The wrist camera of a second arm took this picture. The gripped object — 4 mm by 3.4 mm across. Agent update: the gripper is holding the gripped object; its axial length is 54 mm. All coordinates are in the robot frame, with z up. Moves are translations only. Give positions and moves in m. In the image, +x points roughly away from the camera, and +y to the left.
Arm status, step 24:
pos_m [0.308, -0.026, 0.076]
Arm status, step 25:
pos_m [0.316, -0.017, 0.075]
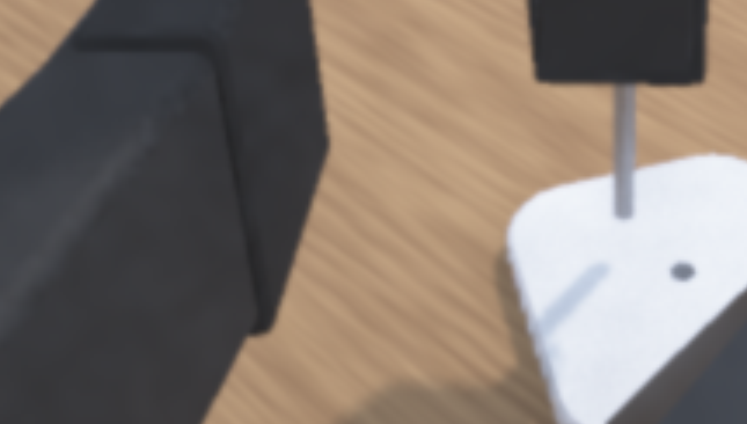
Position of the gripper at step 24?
[0.308, -0.026, 0.076]
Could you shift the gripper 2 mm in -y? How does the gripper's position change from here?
[0.000, -0.002, 0.000]
